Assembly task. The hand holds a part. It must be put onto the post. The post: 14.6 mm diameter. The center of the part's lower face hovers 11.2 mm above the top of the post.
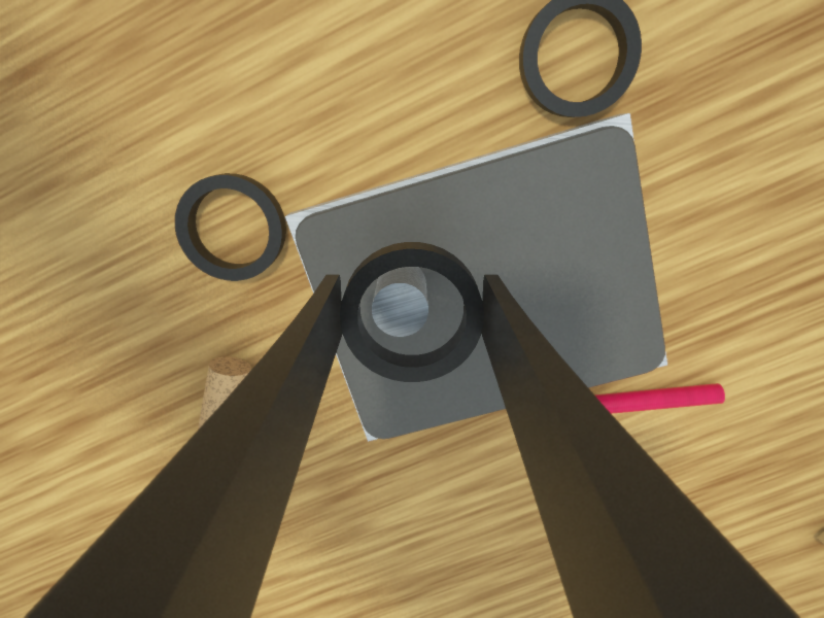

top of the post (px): (400, 310)
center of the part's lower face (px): (411, 308)
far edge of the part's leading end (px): (409, 369)
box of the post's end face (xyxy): [371, 283, 428, 336]
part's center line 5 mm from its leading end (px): (412, 316)
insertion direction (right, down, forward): [0.00, -0.32, 0.95]
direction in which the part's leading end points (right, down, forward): [0.00, -0.36, 0.93]
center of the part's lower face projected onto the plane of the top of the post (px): (411, 294)
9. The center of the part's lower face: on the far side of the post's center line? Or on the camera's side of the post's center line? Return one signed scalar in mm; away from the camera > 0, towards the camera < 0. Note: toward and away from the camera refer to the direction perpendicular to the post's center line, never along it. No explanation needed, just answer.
-4
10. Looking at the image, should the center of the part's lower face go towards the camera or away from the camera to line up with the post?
away
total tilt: 2.2 deg
